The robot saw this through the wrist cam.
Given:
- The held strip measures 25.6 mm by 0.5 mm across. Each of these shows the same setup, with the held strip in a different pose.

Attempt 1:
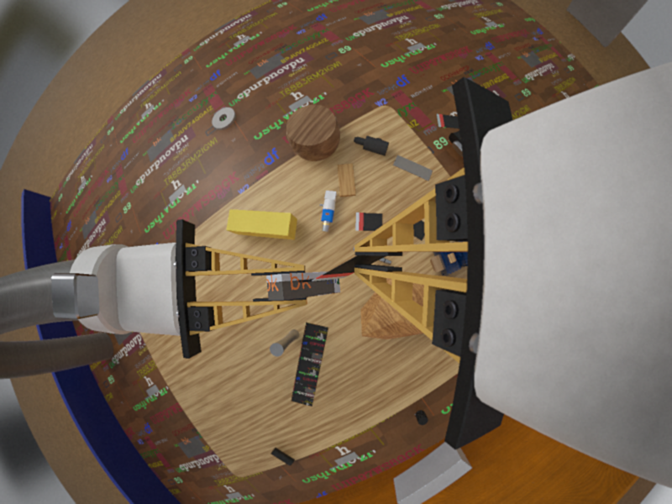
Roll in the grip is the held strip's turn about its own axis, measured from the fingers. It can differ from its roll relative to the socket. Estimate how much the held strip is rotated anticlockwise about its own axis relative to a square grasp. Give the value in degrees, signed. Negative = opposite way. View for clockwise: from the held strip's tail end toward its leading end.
1

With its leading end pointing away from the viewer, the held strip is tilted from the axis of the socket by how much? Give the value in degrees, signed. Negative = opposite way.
3

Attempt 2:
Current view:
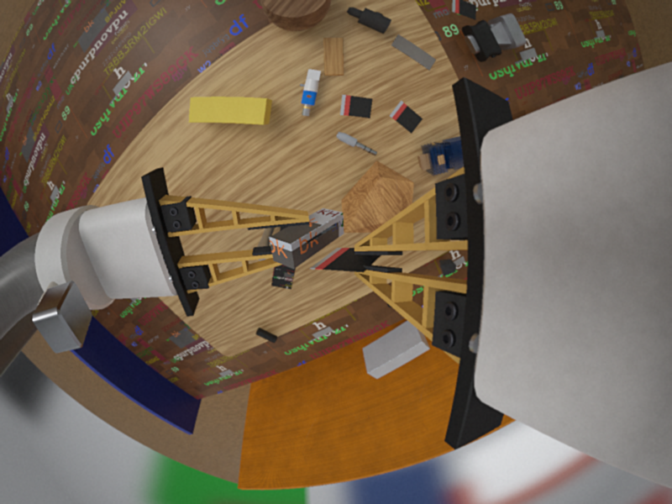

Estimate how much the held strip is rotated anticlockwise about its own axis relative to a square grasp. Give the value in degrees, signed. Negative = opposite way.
28

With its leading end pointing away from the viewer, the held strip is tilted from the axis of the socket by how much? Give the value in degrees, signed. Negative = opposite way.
13

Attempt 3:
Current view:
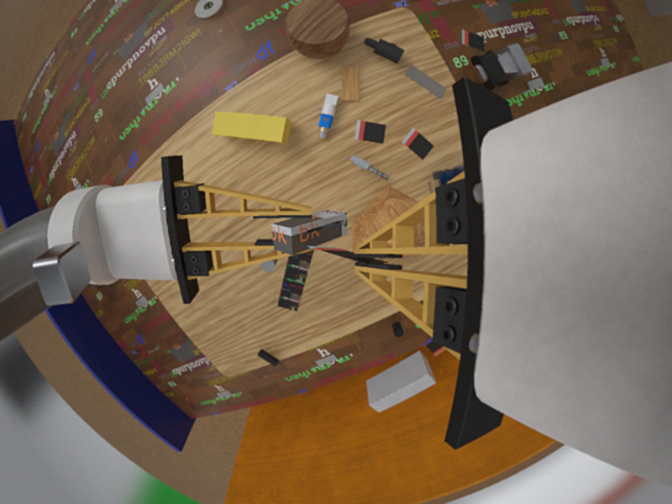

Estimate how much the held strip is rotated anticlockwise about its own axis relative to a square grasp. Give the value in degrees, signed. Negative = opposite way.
0

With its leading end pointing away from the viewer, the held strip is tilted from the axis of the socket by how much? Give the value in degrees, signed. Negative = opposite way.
-2

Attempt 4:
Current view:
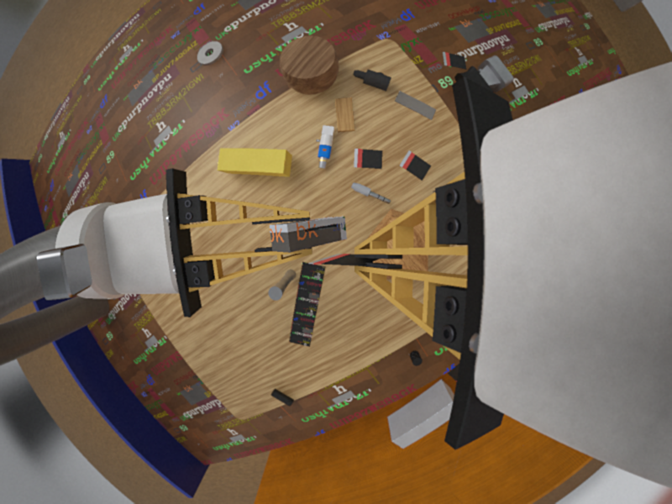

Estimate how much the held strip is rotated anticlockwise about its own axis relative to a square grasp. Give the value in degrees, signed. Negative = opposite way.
12

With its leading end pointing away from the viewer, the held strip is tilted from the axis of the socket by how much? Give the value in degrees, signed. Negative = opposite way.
1

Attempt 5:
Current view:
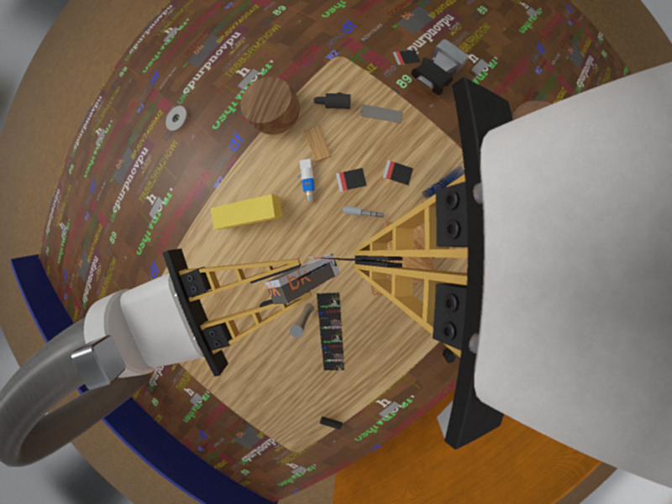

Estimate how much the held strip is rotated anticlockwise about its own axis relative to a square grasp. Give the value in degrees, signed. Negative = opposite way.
-4

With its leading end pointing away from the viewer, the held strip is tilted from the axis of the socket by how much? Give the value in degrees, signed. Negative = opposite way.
-3
